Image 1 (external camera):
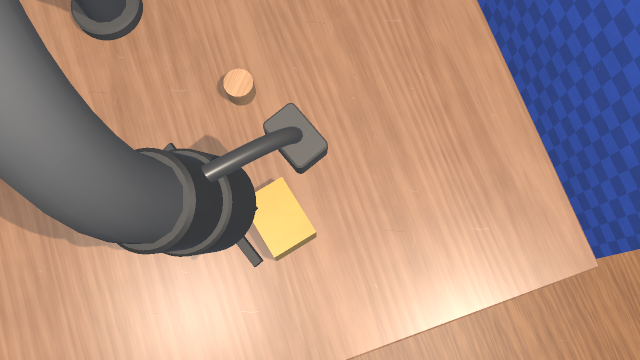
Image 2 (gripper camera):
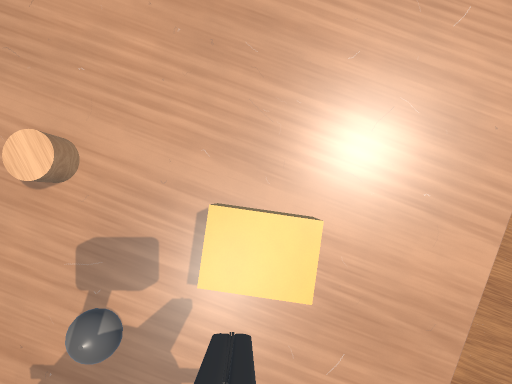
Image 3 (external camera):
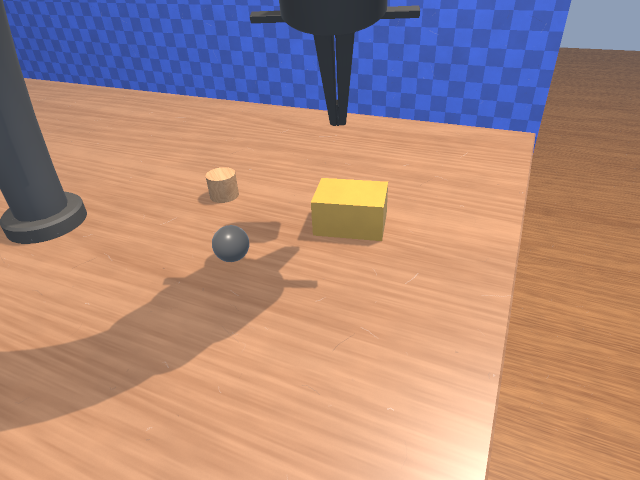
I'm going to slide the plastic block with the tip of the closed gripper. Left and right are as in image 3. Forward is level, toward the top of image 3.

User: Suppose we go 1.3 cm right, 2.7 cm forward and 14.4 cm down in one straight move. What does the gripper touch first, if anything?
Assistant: The plastic block
